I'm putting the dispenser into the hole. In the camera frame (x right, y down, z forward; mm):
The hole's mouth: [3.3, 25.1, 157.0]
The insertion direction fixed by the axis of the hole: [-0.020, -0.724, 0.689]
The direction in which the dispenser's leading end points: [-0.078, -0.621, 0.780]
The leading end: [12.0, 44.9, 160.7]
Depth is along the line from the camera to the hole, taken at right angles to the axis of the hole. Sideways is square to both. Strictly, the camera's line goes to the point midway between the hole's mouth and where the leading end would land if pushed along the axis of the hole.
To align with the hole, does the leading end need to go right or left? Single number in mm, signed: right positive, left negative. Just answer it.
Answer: -7.4

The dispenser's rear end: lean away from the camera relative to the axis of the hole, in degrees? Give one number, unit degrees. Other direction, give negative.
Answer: -8

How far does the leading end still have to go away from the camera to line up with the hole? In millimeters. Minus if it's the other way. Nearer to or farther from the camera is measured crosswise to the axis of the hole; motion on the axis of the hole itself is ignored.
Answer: -16.9

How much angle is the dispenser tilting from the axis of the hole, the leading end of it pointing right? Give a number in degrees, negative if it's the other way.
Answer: -4
